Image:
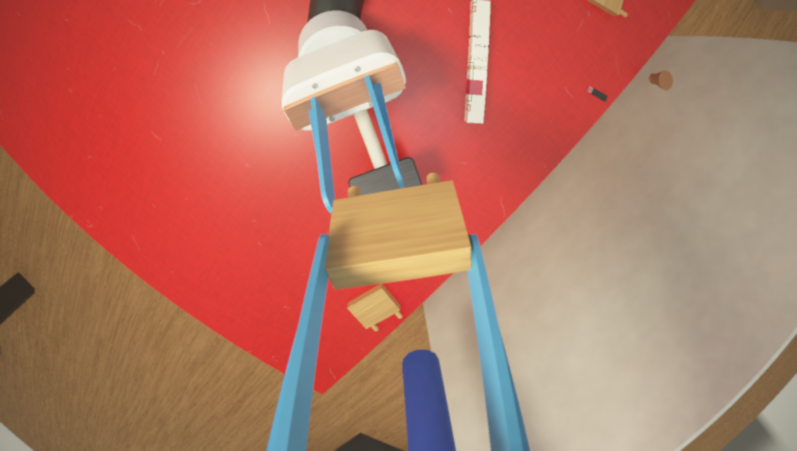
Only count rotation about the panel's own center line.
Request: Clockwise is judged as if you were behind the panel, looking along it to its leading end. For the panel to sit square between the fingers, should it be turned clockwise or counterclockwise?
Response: clockwise
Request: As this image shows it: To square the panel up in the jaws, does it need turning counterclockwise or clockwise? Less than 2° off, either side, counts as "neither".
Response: clockwise
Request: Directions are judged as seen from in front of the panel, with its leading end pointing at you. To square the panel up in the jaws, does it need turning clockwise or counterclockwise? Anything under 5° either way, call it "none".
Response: counterclockwise
